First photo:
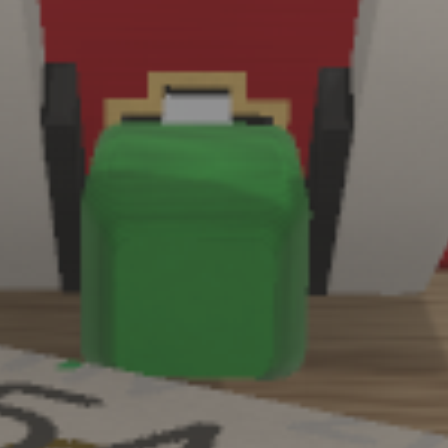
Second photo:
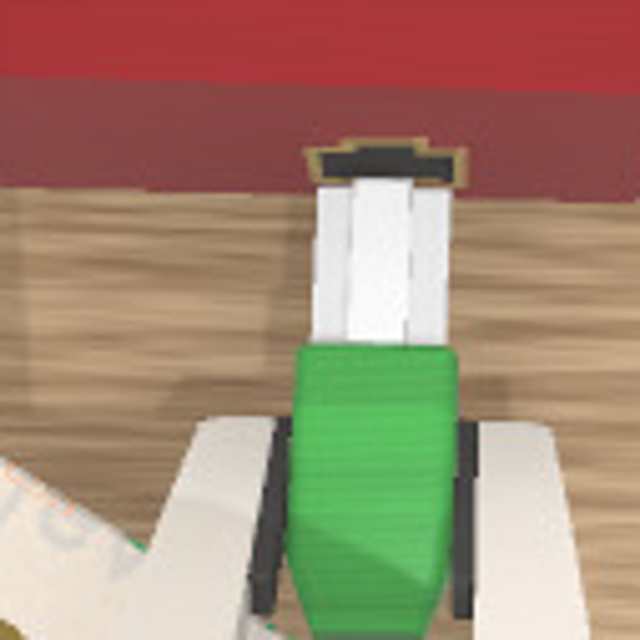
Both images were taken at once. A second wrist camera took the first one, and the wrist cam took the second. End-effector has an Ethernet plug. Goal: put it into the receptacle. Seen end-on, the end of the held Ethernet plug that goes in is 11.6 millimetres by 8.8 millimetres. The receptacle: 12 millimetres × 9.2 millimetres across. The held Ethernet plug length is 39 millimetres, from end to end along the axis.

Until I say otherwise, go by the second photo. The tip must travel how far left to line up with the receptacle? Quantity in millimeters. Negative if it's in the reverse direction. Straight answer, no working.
0.0

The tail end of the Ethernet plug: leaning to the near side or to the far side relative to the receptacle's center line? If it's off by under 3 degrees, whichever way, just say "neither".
neither

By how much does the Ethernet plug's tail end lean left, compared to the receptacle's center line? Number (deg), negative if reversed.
0

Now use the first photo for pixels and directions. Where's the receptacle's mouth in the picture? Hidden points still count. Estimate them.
(196, 157)

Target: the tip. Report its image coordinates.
(196, 165)

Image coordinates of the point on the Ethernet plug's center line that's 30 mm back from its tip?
(194, 267)

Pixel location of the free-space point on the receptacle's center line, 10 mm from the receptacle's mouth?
(196, 185)

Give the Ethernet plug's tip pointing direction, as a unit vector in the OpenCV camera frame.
[-0.01, -0.29, 0.96]

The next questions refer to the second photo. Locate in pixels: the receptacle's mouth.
(387, 167)

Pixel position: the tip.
(386, 198)

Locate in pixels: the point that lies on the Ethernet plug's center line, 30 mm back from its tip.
(372, 531)

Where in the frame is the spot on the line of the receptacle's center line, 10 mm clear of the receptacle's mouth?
(383, 273)

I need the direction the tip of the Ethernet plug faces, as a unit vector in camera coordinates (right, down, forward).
[0.01, -0.96, 0.29]

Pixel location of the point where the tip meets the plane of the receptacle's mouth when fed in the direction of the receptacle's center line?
(387, 166)

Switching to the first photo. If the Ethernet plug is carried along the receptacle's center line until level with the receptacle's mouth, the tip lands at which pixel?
(196, 156)

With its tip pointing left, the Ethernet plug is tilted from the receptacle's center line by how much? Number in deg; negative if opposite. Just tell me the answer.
0

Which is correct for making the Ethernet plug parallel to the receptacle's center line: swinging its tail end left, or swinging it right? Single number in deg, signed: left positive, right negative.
0
